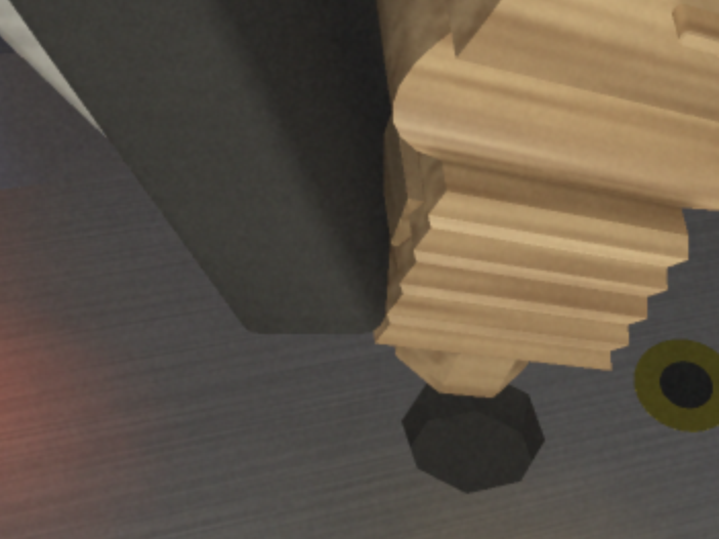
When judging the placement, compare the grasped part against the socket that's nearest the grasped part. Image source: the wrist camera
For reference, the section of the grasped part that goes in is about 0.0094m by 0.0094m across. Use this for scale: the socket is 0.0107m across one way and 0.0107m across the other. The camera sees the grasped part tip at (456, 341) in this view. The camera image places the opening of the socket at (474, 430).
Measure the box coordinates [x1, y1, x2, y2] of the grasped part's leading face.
[391, 288, 518, 396]
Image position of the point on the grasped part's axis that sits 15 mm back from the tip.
(529, 196)
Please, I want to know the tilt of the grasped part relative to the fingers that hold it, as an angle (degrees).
30
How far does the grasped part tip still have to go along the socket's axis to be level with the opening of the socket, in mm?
13.4 mm
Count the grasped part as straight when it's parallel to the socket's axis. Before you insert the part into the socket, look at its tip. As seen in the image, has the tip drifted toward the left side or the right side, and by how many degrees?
The left side, 15 degrees
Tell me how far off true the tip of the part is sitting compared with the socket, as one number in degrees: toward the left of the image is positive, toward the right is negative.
15°
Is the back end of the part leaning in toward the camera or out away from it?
away
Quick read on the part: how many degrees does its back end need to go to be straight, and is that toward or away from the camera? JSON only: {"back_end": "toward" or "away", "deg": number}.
{"back_end": "toward", "deg": 6}
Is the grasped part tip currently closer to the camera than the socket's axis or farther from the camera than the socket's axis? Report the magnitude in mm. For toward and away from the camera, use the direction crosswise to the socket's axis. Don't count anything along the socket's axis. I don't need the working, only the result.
0.6 mm closer
